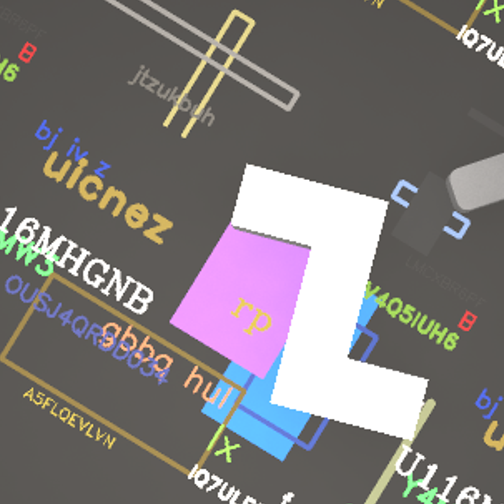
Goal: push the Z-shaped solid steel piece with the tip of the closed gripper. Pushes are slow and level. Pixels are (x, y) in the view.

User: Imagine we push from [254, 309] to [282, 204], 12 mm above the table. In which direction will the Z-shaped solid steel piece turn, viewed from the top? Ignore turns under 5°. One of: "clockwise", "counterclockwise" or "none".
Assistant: clockwise
